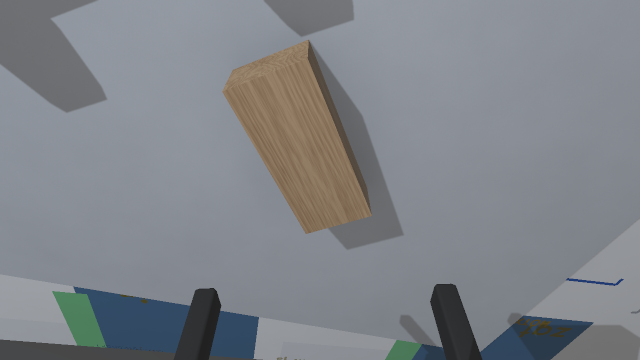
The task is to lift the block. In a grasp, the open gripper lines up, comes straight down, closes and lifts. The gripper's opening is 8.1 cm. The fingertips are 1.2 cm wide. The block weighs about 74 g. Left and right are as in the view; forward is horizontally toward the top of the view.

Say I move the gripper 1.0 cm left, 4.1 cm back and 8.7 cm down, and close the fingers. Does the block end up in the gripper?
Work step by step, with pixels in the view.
Open fingertips: [243, 216] and [369, 213]
Their height above the table: 1.7 cm
Way in: clear.
The fingers overlap it by 1.0 cm from their tips.
They meet a corner or a slope.
That's too steep for friction to hold.
Answer: No
